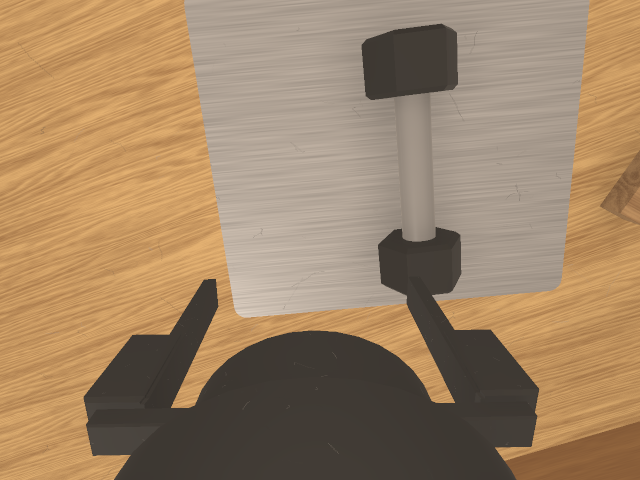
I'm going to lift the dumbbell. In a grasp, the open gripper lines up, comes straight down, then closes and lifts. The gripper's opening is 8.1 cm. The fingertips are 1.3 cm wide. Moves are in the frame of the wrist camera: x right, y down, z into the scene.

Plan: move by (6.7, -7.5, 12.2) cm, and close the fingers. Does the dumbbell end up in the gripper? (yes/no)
yes

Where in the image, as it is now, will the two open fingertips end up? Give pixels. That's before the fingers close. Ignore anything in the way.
(352, 167) and (463, 166)

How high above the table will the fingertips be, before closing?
1.9 cm

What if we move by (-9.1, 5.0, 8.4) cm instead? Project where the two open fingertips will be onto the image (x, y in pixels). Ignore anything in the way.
(105, 353) and (234, 351)

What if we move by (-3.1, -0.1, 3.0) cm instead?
(170, 282) and (332, 280)
